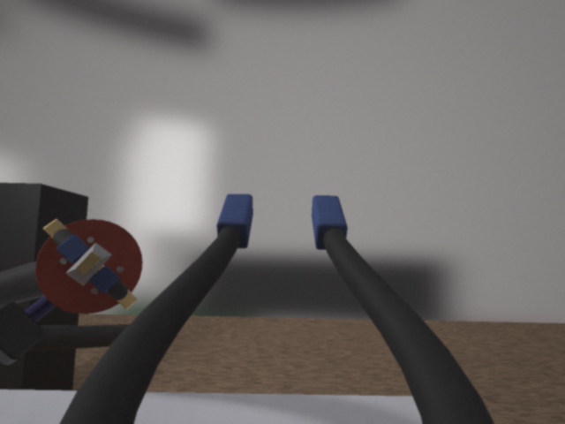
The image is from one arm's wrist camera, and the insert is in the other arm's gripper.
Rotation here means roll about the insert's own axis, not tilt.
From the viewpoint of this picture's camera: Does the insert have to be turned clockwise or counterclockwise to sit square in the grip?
Clockwise
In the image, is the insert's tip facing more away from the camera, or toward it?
Toward
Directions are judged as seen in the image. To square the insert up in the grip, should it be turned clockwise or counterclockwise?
Clockwise
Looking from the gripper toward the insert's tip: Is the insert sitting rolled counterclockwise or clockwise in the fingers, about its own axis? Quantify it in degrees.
8 degrees clockwise
